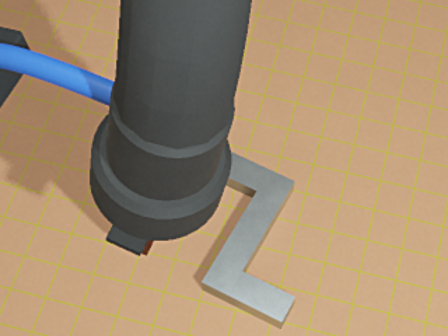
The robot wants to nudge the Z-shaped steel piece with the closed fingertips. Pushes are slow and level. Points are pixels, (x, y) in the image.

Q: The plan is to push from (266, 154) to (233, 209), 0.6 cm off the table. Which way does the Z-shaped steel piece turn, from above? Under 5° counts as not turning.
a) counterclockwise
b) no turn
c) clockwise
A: a
